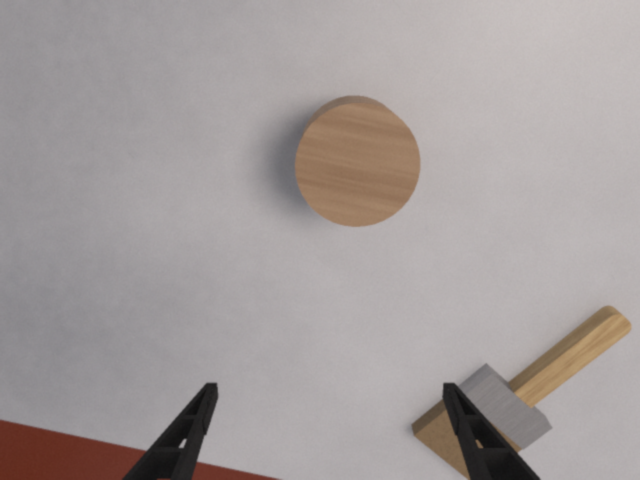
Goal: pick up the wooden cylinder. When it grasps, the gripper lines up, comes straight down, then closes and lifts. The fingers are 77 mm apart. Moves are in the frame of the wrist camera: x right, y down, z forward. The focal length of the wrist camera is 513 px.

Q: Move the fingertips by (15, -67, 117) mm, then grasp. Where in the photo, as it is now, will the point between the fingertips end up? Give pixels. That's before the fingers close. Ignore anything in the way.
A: (352, 212)

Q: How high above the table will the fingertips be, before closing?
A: 23 mm

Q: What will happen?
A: It slips out as the fingers close.

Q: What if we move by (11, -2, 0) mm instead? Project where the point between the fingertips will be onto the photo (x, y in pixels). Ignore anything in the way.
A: (360, 382)

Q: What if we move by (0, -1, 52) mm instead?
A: (328, 354)

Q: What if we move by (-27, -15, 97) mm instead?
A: (276, 308)

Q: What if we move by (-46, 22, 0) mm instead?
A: (195, 454)

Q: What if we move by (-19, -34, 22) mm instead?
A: (280, 285)

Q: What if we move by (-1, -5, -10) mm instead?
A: (326, 381)

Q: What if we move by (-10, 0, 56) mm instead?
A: (305, 353)

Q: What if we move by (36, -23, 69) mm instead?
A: (403, 299)
